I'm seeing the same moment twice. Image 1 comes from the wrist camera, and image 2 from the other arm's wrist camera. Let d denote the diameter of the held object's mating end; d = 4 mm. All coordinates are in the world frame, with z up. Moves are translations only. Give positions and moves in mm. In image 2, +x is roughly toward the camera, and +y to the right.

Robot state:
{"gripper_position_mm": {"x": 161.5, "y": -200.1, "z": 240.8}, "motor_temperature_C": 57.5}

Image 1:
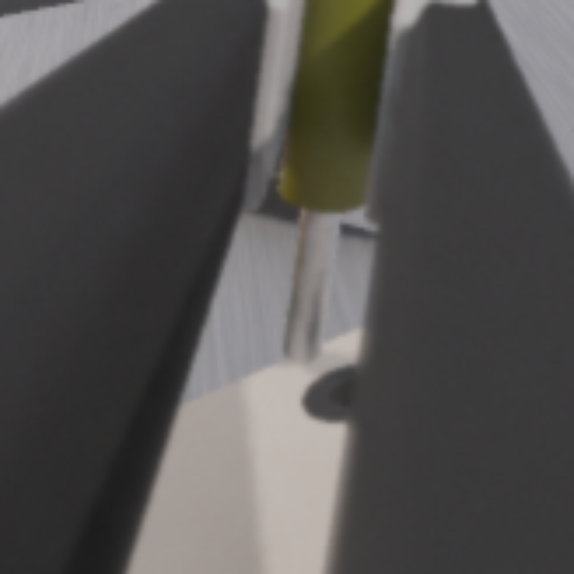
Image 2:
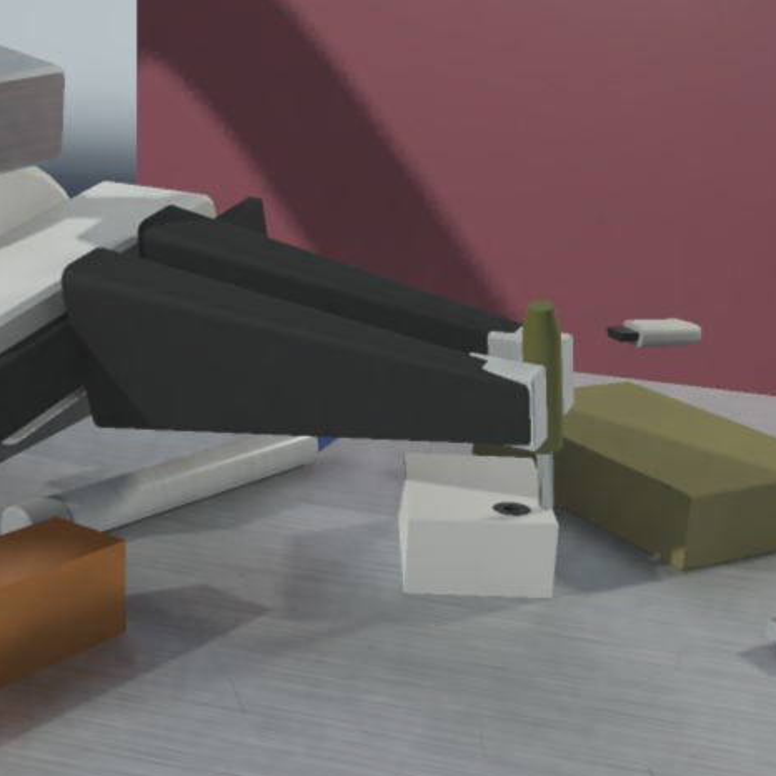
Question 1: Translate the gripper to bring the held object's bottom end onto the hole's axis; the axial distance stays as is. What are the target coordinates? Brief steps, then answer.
Now at {"x": 161.5, "y": -200.1, "z": 240.8}
Move by {"x": 2.9, "y": -8.3, "z": 0.0}
x: 161.5 + 2.9 = 164.4
y: -200.1 - 8.3 = -208.4
z: 240.8 + 0.0 = 240.8
So: {"x": 164.4, "y": -208.4, "z": 240.8}
